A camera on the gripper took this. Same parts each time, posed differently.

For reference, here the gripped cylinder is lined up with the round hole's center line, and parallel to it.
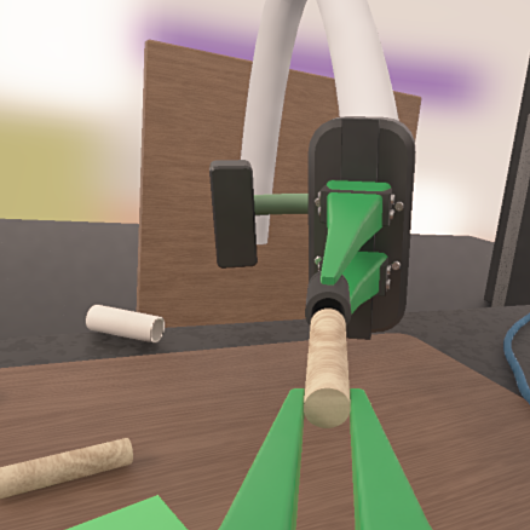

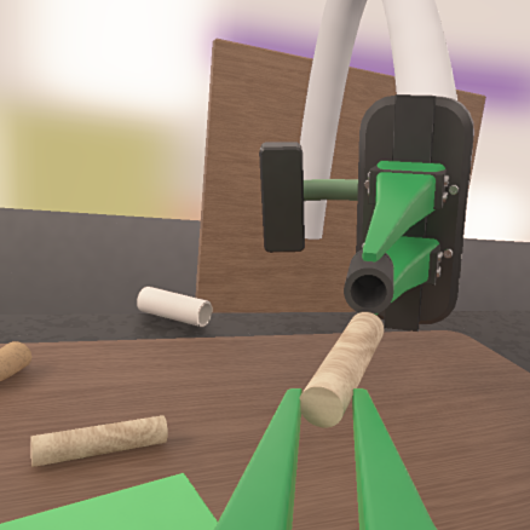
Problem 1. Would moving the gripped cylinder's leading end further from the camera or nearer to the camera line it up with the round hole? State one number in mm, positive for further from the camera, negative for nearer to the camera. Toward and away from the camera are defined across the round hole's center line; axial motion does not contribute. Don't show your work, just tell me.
-12.8
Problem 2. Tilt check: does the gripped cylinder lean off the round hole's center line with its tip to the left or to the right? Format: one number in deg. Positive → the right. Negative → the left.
10
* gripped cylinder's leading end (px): [366, 328]
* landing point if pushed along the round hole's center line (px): [367, 326]

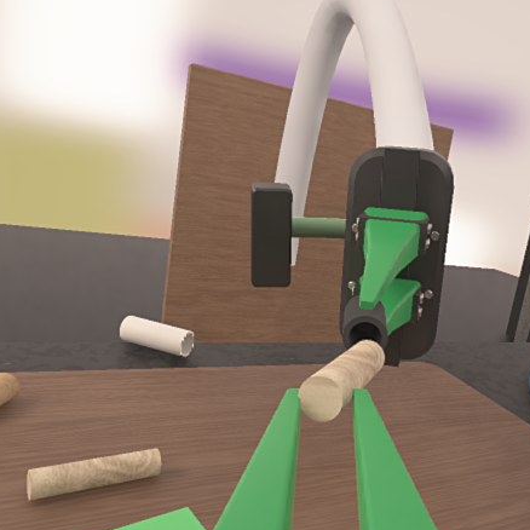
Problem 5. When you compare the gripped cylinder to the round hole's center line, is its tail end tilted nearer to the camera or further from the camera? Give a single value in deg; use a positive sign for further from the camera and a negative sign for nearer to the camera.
-13
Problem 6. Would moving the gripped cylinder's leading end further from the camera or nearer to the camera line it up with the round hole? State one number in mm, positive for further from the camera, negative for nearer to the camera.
-2.3
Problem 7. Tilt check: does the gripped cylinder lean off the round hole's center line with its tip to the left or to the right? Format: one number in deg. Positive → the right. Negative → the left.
14
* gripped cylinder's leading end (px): [367, 357]
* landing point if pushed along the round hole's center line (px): [367, 343]

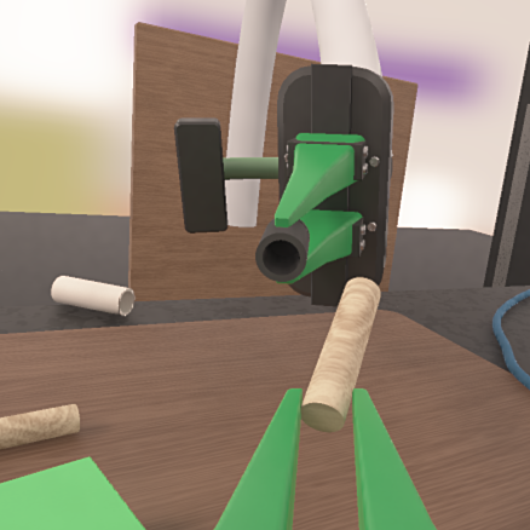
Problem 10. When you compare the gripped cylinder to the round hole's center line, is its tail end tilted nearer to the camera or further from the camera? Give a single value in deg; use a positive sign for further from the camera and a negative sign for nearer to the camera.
20
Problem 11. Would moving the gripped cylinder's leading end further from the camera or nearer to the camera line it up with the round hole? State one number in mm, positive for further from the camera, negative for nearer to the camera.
-9.1
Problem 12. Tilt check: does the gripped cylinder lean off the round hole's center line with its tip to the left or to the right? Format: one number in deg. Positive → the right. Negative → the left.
14
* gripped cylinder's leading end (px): [362, 292]
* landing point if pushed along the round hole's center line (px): [362, 287]

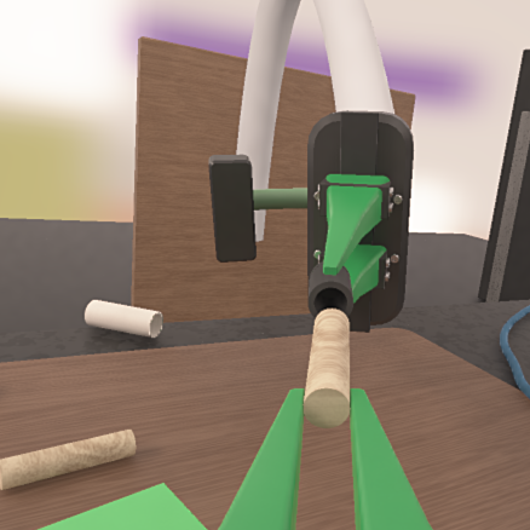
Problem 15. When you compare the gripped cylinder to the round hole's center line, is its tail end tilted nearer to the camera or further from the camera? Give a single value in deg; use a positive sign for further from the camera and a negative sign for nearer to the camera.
0
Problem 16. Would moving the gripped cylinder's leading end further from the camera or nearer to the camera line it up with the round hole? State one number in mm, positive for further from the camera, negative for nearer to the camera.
-2.4
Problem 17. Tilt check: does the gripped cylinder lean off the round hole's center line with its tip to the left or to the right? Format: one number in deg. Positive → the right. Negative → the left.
2
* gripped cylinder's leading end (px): [331, 324]
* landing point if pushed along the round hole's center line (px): [331, 309]

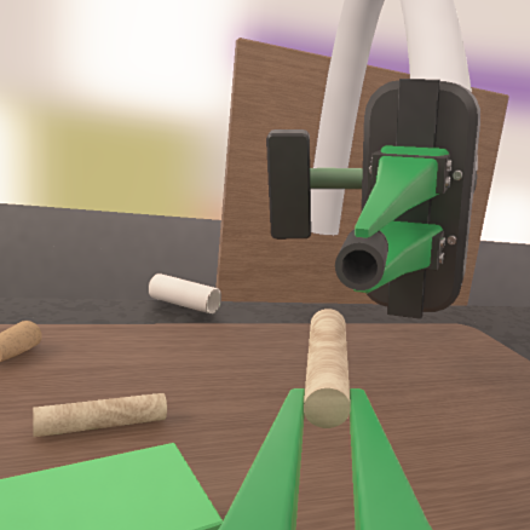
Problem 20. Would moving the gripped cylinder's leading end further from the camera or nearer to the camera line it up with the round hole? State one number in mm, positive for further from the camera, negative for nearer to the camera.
-22.2
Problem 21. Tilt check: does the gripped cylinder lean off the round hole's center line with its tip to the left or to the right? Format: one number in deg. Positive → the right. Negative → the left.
-9
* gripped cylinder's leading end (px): [328, 325]
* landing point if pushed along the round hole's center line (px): [329, 320]

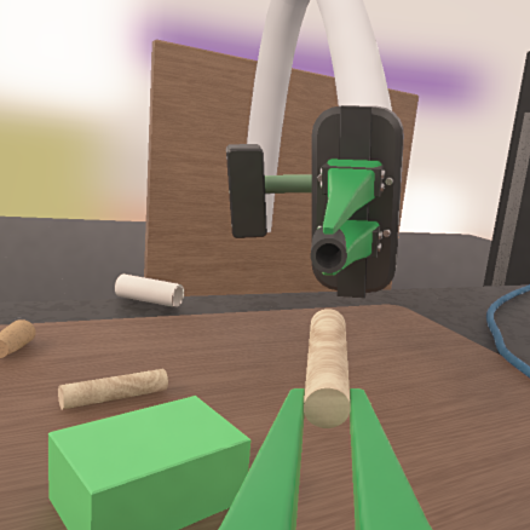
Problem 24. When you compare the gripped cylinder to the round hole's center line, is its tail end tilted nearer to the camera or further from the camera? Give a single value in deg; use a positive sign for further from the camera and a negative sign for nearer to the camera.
0
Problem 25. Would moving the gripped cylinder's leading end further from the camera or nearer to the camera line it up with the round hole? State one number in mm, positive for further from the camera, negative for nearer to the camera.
-4.6
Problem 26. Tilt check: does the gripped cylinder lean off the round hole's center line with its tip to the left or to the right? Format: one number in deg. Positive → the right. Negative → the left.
0
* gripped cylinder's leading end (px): [328, 325]
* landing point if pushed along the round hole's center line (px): [328, 265]
